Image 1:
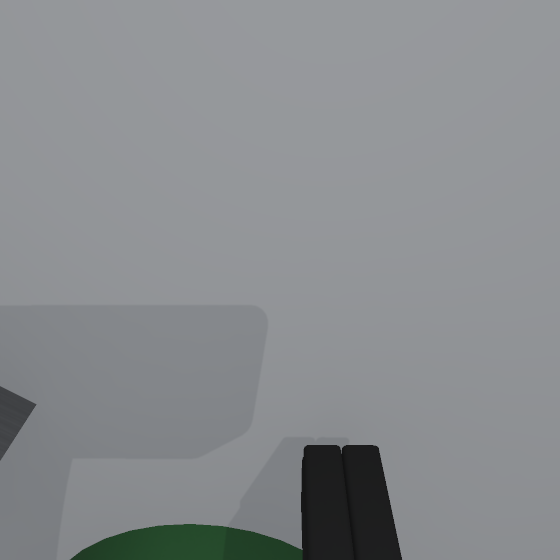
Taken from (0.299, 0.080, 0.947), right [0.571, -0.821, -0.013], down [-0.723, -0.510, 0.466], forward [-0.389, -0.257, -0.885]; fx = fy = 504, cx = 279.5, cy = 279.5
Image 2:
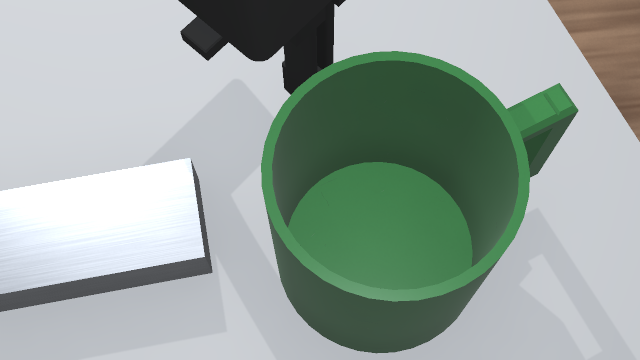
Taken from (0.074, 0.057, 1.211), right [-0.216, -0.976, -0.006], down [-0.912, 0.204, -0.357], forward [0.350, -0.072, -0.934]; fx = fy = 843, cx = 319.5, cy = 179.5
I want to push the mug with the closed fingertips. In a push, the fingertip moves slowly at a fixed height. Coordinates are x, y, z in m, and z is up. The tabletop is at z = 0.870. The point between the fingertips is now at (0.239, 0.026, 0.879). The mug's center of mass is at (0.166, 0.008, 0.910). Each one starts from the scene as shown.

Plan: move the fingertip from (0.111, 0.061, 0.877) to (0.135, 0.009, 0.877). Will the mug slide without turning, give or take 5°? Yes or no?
No

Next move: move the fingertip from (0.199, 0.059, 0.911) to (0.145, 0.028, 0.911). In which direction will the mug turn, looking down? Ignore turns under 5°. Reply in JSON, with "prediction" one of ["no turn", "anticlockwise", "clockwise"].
{"prediction": "anticlockwise"}

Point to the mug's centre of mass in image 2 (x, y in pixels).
(397, 215)

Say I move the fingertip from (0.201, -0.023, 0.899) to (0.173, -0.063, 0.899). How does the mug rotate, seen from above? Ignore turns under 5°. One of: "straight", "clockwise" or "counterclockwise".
clockwise

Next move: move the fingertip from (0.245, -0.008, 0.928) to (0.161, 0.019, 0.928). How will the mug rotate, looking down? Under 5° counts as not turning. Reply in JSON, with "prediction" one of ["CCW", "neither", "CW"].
{"prediction": "CCW"}

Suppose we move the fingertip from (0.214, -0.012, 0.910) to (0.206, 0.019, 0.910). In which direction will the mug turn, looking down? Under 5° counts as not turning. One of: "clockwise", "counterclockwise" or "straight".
counterclockwise
